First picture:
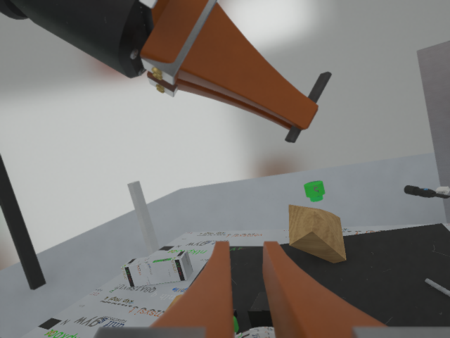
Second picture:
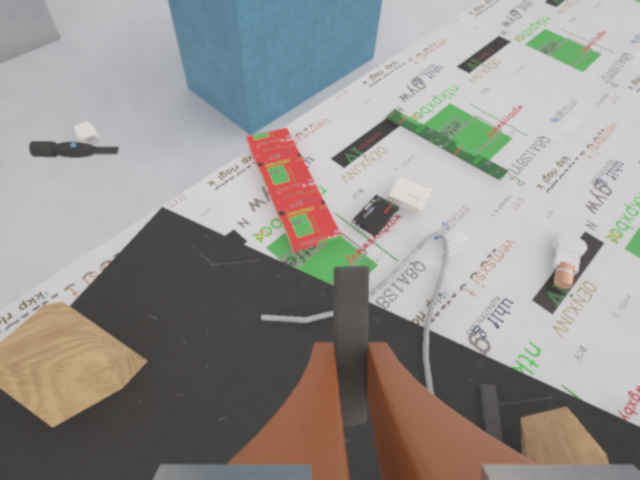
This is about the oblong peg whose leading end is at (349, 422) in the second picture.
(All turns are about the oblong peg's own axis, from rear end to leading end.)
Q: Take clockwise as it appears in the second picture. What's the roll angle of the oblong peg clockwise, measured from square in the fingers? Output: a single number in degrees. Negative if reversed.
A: -8
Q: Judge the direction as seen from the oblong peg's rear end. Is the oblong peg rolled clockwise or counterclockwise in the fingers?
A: Counterclockwise
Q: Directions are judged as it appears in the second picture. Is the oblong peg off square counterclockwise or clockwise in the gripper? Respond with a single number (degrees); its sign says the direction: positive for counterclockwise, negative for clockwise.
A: 8
